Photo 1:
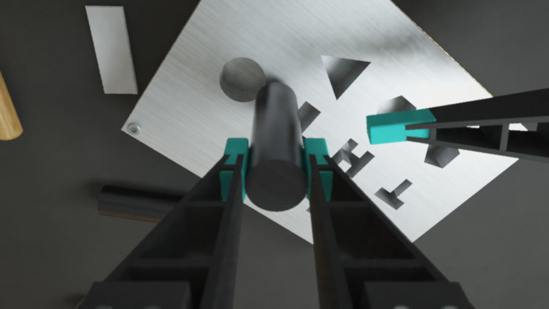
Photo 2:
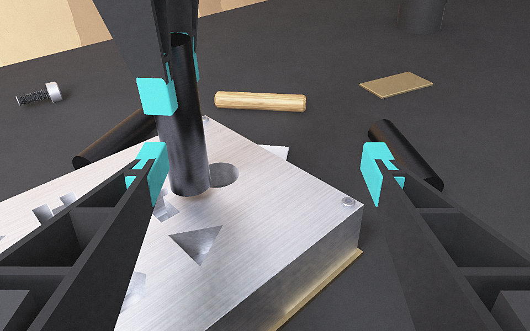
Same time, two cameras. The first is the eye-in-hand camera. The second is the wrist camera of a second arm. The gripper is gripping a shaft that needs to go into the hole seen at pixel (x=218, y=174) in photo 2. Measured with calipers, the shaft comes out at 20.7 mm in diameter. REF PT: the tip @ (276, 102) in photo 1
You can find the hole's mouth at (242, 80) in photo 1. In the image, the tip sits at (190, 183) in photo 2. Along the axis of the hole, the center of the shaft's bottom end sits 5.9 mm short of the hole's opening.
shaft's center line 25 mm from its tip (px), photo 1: (276, 124)
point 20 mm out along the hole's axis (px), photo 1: (239, 95)
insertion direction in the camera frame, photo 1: [0.00, -0.51, 0.86]
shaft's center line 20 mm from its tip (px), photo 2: (184, 150)
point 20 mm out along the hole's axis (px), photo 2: (214, 143)
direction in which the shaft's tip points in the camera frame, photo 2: [0.03, 0.81, 0.58]
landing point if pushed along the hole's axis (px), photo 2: (192, 192)
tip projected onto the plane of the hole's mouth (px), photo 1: (276, 98)
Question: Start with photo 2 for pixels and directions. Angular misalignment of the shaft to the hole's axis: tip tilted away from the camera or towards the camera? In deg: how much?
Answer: 0°
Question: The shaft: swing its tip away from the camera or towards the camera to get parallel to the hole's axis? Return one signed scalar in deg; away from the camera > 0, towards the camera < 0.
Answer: 0
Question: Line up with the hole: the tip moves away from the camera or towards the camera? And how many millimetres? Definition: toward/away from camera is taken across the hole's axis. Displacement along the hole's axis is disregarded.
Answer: 12 mm away
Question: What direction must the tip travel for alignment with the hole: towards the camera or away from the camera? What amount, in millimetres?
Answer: 12 mm away
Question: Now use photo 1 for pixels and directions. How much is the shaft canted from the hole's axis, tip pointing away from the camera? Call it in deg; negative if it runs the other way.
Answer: 0
